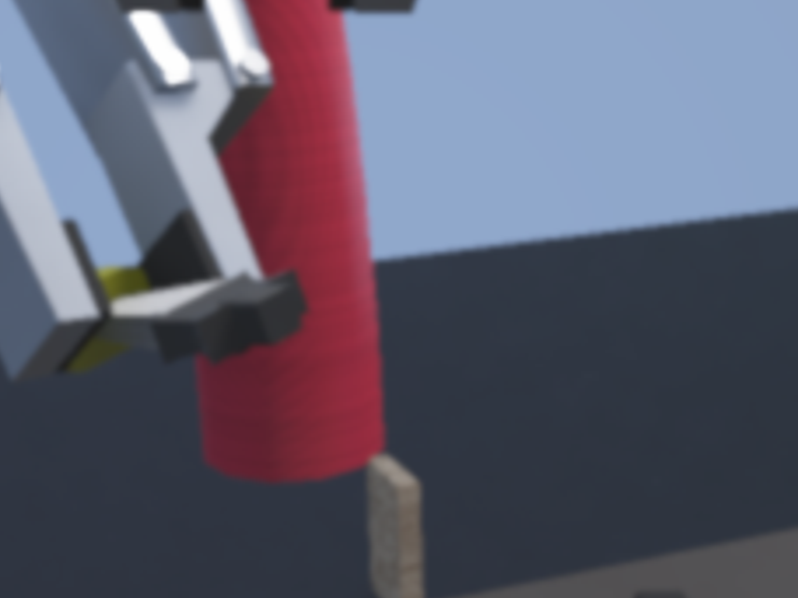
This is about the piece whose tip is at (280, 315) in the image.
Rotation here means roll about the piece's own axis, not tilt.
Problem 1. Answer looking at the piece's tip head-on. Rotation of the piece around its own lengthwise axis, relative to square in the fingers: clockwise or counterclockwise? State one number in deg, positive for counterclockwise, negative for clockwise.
17
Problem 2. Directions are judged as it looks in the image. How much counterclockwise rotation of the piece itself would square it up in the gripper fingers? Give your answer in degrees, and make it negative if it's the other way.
-17
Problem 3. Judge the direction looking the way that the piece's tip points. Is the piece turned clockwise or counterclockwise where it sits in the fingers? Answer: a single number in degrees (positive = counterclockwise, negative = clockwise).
-17
